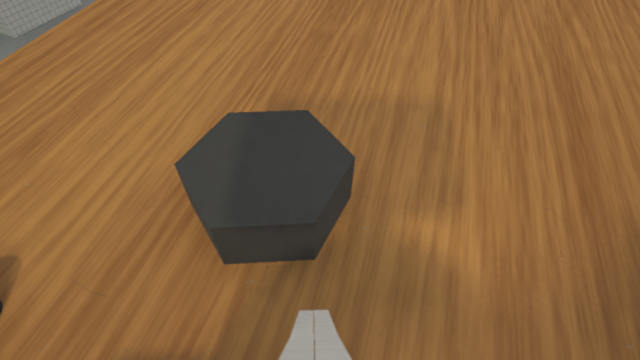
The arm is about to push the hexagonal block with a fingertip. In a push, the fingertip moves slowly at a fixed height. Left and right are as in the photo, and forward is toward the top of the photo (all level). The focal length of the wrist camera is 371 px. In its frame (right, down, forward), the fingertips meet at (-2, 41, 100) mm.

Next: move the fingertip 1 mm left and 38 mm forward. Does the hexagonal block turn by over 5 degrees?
Yes.

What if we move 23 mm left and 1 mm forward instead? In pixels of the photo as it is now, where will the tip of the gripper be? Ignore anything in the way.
(227, 325)

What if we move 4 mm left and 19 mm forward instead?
(300, 266)

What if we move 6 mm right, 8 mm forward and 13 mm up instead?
(336, 280)

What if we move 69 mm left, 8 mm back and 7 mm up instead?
(30, 352)

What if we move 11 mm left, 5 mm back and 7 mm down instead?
(272, 355)
